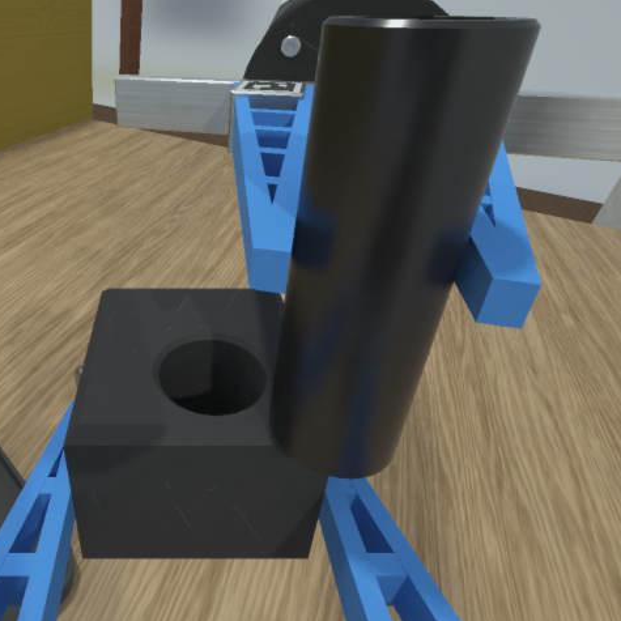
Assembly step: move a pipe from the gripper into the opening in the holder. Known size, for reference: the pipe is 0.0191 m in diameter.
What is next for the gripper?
Shift the pipe 20.4 mm left and 7.9 mm away from the camera. Then slide it straight in.
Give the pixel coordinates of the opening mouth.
(212,369)
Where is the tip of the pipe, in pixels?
(330,424)
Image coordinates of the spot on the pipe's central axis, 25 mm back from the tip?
(361,290)
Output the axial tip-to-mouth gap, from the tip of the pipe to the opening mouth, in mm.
0.5
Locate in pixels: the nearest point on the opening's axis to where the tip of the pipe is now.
(212,367)
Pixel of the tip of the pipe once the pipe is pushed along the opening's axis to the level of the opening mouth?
(330,426)
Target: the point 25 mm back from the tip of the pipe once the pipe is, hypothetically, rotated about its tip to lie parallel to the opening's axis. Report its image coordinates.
(361,290)
